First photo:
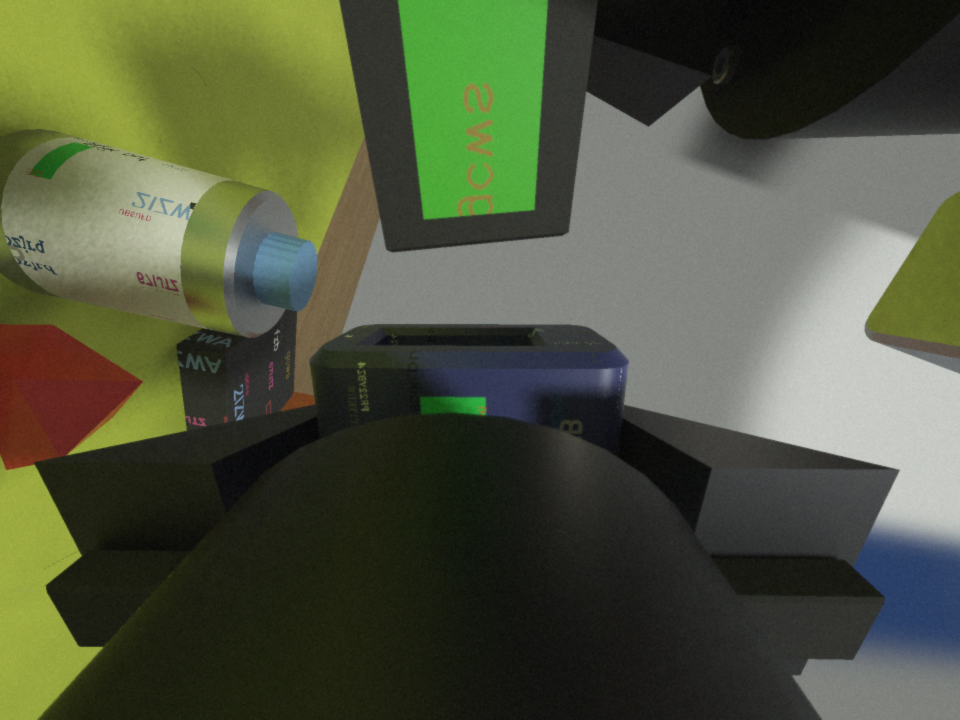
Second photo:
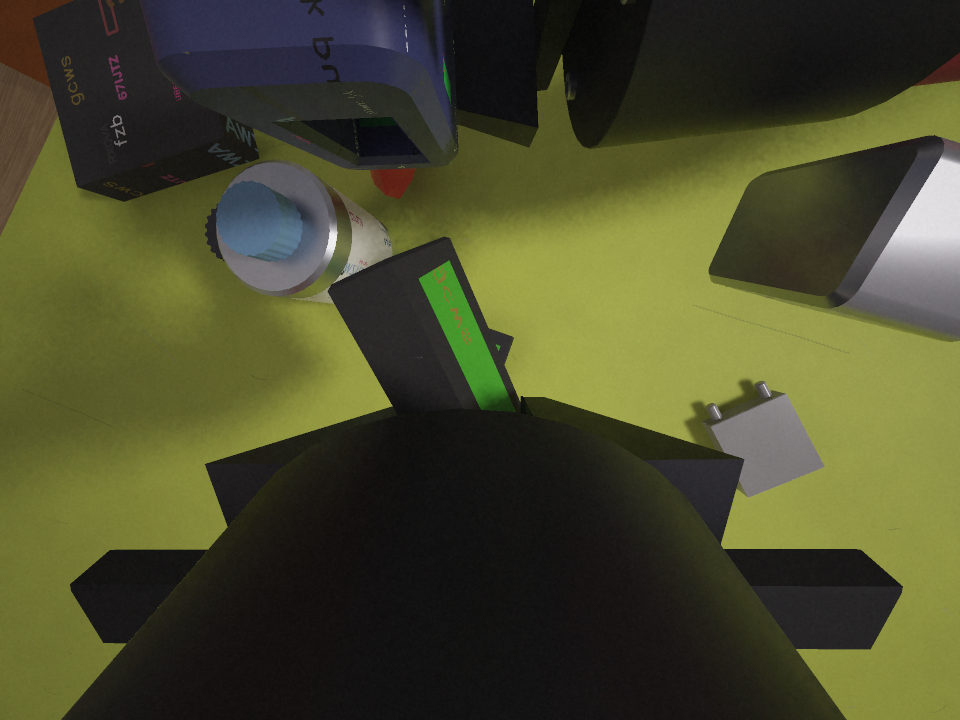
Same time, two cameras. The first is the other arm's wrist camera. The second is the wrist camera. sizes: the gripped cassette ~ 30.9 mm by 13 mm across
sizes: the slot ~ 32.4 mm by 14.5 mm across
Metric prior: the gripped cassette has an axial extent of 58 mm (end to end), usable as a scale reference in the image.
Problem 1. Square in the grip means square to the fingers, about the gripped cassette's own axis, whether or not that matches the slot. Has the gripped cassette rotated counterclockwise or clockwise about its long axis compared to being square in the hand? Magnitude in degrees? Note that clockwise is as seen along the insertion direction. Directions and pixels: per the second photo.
12° counterclockwise
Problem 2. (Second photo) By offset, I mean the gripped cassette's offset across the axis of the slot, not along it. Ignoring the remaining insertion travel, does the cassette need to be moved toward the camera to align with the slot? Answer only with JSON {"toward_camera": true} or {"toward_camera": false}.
{"toward_camera": false}
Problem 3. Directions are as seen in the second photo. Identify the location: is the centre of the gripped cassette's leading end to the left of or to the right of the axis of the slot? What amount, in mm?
2.7 mm right
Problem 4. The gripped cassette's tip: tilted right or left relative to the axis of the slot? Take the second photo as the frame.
left
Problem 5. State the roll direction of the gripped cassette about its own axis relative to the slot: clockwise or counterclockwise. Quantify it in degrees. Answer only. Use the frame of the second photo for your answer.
12° counterclockwise
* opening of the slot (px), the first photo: [454, 335]
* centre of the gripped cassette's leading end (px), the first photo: [473, 233]
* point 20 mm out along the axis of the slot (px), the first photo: [452, 233]
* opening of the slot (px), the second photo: [370, 147]
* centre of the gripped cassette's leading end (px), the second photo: [396, 256]
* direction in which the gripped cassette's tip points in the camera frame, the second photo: [-0.39, -0.86, -0.32]
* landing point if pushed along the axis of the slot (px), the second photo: [384, 141]
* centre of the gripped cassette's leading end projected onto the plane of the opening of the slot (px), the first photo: [474, 339]
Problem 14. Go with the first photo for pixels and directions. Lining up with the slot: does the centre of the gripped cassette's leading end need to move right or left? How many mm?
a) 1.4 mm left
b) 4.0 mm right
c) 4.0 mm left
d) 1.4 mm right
c
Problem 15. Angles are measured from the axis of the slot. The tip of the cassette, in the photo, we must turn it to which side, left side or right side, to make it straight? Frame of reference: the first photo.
left
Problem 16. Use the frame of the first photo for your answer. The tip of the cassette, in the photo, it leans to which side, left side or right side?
right
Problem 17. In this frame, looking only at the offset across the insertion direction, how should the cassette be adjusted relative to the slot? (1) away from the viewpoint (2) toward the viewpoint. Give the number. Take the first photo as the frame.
1
